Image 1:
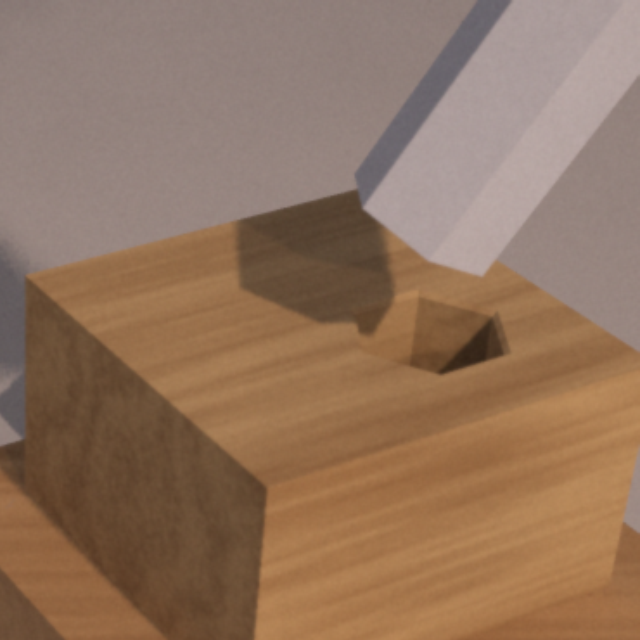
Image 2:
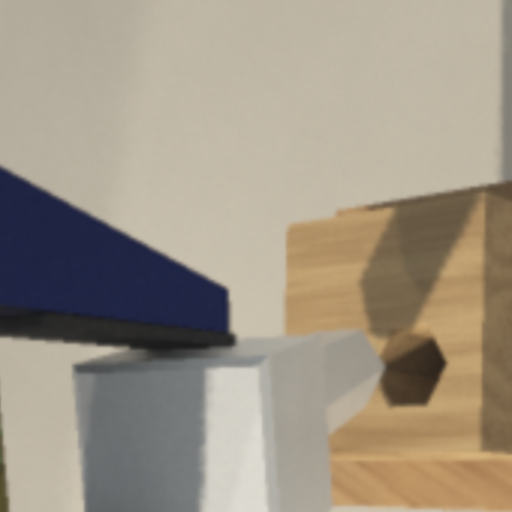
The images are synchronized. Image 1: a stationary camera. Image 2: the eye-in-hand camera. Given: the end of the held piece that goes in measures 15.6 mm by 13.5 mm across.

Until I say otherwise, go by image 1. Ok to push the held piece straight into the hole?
No. Tilt the held piece's tail end 29° left and 8° closer to the camera, pivoting on its leading end. Shift the held piece 2 mm right and 4 mm farther from the camera. Then push it straight in.
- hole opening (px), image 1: (429, 330)
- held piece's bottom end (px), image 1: (417, 224)
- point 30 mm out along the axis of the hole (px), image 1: (468, 38)
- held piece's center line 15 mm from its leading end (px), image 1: (516, 91)
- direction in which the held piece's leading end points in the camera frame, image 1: [-0.49, 0.70, 0.52]
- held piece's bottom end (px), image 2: (341, 369)
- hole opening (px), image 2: (408, 365)
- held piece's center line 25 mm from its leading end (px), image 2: (311, 386)
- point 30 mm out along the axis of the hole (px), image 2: (301, 346)
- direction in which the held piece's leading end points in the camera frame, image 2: [0.24, -0.16, 0.96]
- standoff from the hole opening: 13 mm
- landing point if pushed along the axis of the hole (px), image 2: (387, 376)
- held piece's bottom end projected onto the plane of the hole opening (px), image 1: (401, 350)
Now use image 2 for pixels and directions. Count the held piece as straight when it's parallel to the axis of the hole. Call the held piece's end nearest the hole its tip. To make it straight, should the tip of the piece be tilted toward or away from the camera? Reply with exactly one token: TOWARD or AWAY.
TOWARD
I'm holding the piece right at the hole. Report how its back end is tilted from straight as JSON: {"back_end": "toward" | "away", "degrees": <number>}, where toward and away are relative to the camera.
{"back_end": "toward", "degrees": 29}
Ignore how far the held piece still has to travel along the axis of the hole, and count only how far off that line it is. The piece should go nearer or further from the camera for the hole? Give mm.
Nearer, 4 mm.
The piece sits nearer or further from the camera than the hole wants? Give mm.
Further, 4 mm.
